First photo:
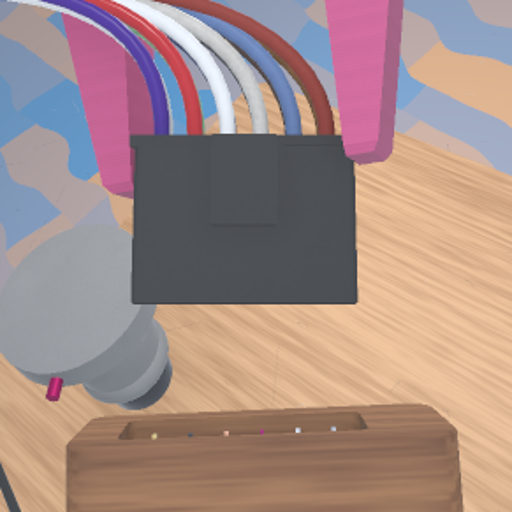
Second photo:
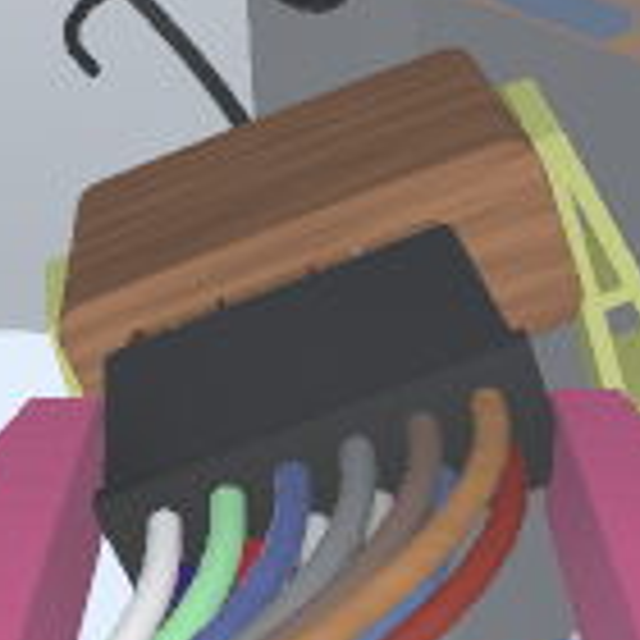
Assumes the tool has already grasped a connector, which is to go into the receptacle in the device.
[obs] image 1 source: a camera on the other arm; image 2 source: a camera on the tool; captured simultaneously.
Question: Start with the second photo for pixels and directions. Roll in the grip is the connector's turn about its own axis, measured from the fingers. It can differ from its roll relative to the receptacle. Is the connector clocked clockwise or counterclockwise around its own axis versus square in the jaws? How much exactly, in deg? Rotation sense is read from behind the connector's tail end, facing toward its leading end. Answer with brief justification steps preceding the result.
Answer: Across its leading end, its midline runs from x=126, y=411 to x=472, y=278
Square in the fingers, that would run from x=111, y=358 to x=480, y=332
So it's rolled about 19° counterclockwise
So: counterclockwise, 19°

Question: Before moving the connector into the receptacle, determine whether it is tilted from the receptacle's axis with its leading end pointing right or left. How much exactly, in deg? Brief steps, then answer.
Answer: Leading end at x=297, y=345
20 mm back along its center line: x=322, y=439
If it were straight, that would be at x=314, y=441
The difference has a component of 8.4 px right
At about 10.78 px/mm, that's 8.4 / 10.78 = 0.8 mm
Its tail end leans asin(0.8 / 20) = 2° that way, so its leading end points left
So: left, 2°

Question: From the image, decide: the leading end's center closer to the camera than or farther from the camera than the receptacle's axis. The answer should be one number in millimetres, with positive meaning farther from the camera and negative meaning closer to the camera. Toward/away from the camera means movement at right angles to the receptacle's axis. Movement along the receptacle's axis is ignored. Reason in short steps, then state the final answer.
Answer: The second photo: leading end at x=297, y=345, receptacle at x=302, y=328
The first photo: leading end at x=244, y=301, receptacle at x=243, y=424
Let g be the gap along the axis, d the offset away from the second photo's camera, and s the offset to the right in the second photo
s ≈ -0.8 mm
In the second photo it looks 1.6 mm out along the axis: 0.44 g + 0.9 d = 1.6
In the first photo it looks 20.4 mm out along the axis: 0.98 g - 0.19 d - 0.04 s = 20.4
Solving: g = 19.3 mm, d = -7.7 mm
So: -7.7

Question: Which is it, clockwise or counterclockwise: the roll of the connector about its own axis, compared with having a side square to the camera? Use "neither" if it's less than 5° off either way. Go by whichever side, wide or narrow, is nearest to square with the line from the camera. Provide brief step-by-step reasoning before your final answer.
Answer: Across its leading end, its midline runs from x=126, y=411 to x=472, y=278
Square to the camera, that would run from x=118, y=392 to x=477, y=299
So it's rolled about 7° counterclockwise
So: counterclockwise

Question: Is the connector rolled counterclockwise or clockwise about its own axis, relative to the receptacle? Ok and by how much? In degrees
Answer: clockwise, 1°

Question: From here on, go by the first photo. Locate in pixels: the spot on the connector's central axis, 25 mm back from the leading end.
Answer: x=245, y=161

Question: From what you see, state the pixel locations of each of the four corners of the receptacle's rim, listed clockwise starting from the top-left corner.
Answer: x=129, y=420, x=358, y=411, x=370, y=429, x=115, y=440

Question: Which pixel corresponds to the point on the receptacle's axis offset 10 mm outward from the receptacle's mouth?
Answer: x=241, y=361

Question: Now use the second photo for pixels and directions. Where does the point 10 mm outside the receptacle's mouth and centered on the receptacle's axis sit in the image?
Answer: x=309, y=367

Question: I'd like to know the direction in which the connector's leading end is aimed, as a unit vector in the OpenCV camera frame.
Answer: [-0.14, -0.50, 0.85]

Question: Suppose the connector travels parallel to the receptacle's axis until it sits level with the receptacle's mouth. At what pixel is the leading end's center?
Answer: x=285, y=271

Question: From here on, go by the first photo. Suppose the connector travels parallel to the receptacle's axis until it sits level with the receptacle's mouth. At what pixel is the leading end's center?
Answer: x=248, y=415

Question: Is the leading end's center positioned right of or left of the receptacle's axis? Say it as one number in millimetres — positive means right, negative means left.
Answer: +1.0

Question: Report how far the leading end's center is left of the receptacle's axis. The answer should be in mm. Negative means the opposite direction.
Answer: -1.0
